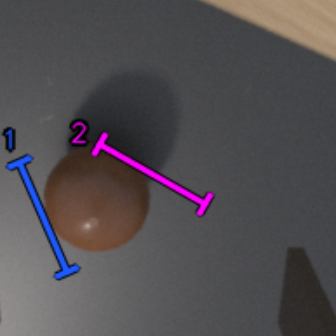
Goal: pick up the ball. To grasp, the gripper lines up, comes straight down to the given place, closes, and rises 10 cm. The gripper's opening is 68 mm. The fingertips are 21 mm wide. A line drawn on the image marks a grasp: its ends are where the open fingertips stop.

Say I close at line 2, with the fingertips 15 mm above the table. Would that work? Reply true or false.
false
